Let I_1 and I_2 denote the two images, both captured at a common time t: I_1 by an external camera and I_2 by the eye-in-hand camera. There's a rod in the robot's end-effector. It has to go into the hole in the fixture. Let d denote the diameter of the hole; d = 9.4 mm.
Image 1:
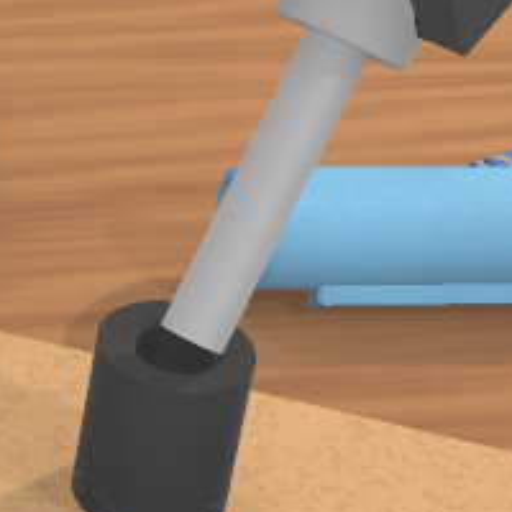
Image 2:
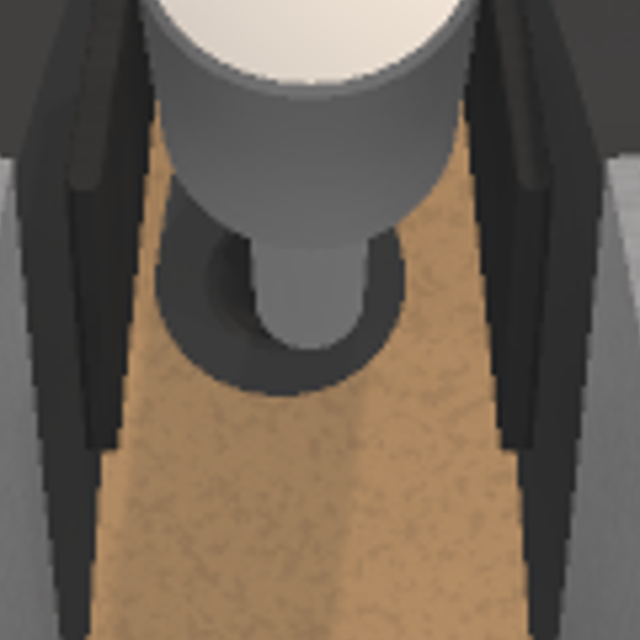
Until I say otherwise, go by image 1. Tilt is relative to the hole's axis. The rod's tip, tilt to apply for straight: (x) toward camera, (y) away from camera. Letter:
y
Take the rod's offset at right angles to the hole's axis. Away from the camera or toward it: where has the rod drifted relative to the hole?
Toward it
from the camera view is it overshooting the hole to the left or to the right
to the right
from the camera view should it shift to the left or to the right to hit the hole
to the left
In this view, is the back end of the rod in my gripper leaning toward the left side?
No
